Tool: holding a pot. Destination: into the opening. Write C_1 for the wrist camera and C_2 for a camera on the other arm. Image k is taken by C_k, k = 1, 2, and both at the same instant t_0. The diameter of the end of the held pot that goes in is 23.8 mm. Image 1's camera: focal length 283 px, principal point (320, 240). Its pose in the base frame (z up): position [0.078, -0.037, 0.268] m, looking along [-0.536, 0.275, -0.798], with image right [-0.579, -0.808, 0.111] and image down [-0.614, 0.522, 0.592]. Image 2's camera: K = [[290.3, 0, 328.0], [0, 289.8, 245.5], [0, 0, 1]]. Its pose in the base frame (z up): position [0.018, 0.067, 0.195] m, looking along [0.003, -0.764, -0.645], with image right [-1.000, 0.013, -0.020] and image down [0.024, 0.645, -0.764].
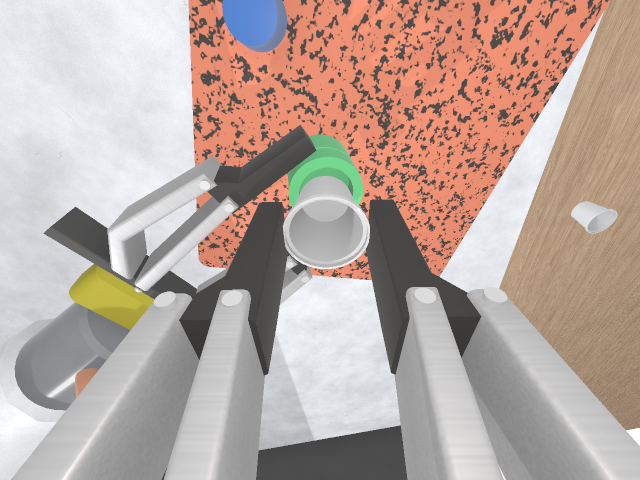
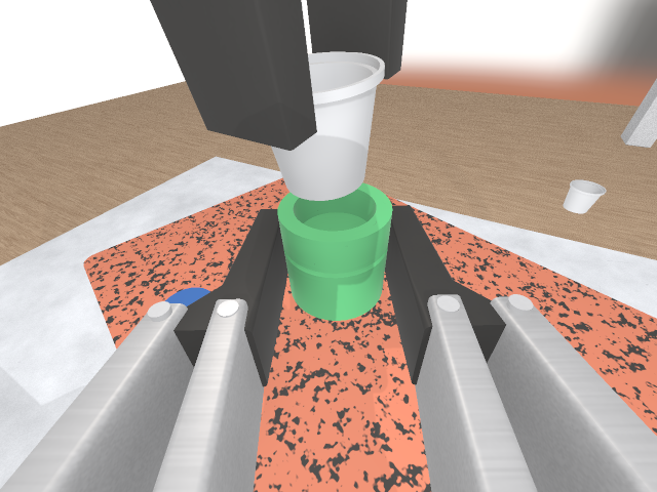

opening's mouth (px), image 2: (334, 206)
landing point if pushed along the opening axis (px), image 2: (326, 206)
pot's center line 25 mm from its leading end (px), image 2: (314, 86)
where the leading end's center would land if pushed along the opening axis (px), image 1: (322, 190)
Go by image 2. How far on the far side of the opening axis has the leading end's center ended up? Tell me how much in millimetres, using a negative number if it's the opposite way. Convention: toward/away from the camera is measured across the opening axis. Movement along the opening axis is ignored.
-0.3
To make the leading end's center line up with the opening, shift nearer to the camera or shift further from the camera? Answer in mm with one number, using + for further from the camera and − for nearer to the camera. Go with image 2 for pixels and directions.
0.3
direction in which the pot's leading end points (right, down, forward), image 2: [0.10, 0.70, 0.70]
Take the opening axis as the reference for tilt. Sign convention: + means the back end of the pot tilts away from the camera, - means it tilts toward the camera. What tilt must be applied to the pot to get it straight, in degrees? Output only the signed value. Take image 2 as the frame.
+5
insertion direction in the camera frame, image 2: [0.03, 0.76, 0.64]
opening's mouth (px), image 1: (326, 193)
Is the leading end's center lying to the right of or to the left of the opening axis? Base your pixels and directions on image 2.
left
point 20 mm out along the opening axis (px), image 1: (331, 214)
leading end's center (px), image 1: (325, 200)
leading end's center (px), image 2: (324, 177)
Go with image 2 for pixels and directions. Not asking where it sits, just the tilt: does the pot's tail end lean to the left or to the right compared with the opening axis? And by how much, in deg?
left, 4°
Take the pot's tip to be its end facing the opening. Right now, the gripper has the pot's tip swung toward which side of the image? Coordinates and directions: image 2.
Right
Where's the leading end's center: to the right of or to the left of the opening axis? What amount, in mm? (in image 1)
left, 1.3 mm
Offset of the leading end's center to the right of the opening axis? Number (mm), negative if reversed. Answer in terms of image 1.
-1.3
